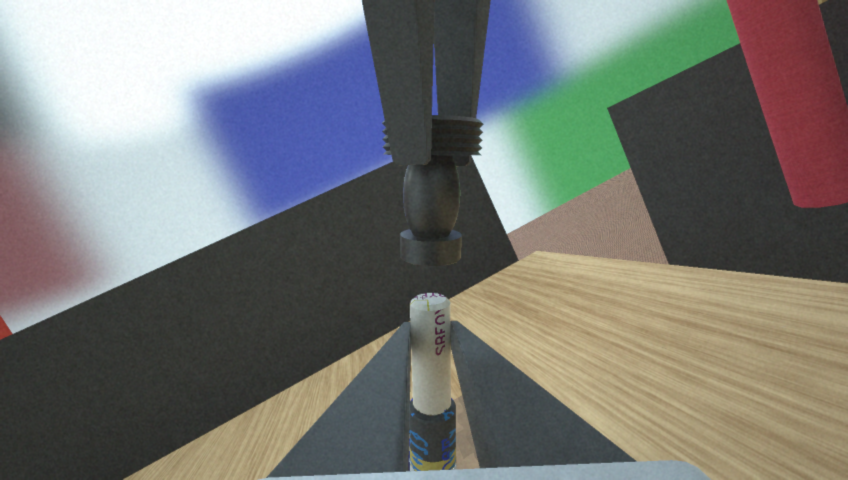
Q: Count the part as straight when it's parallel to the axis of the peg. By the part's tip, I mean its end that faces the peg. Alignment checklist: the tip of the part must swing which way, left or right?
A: right
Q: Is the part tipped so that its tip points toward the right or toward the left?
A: Its tip points toward the left.
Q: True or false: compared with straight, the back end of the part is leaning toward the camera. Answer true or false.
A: true
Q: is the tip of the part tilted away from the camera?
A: yes
